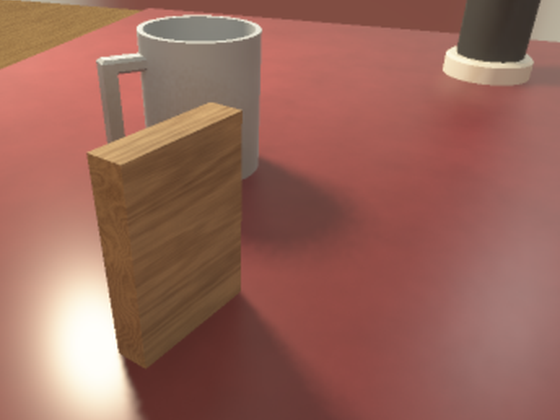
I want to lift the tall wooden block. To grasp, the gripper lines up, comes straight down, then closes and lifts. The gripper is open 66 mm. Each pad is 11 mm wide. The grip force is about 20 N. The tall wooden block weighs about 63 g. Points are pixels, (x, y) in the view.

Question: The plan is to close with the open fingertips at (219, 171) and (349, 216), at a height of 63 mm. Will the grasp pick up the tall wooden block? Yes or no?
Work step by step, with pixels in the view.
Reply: Way in: a finger hits the tall wooden block at (219, 105).
Answer: No
